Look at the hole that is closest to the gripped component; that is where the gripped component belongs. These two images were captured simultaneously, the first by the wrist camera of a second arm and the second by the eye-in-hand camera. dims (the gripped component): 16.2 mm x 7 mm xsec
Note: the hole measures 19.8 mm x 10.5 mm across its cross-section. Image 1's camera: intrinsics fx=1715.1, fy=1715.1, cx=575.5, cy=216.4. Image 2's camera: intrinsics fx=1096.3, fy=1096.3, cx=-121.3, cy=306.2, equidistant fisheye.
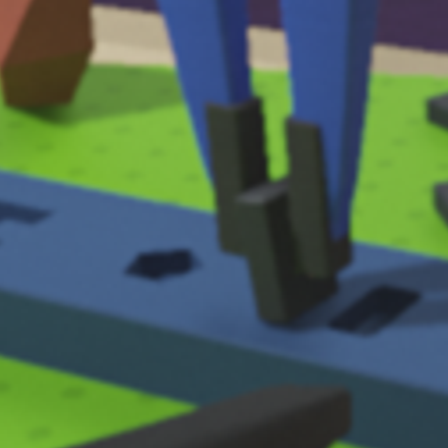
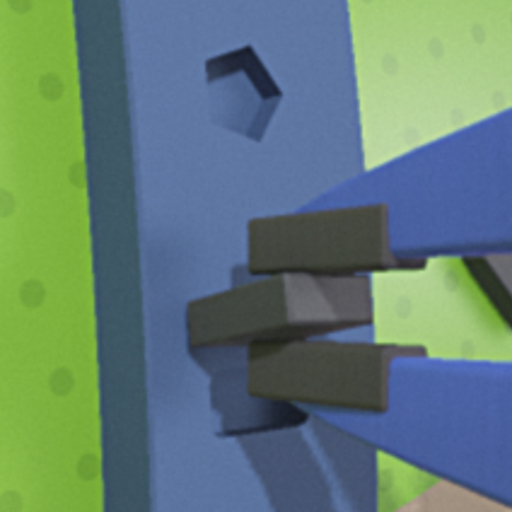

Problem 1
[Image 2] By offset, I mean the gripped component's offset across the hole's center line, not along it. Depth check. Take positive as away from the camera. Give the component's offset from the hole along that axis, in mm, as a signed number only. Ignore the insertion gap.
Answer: -7.9
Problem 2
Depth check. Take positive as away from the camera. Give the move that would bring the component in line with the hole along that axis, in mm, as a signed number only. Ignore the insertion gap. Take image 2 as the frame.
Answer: +7.9
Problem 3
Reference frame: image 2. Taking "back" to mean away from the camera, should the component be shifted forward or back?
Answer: back
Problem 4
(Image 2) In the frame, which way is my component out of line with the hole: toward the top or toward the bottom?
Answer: top
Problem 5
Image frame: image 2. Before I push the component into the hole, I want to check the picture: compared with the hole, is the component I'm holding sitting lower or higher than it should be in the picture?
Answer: higher
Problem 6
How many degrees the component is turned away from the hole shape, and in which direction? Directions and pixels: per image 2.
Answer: 4° clockwise
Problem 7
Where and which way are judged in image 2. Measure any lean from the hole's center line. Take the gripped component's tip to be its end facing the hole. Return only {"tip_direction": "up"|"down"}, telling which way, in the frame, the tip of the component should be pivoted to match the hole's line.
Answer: {"tip_direction": "up"}
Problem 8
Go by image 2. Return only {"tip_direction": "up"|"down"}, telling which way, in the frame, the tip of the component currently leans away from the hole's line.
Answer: {"tip_direction": "down"}
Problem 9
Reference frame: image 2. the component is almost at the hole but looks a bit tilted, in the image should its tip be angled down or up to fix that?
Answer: its tip should be angled up.
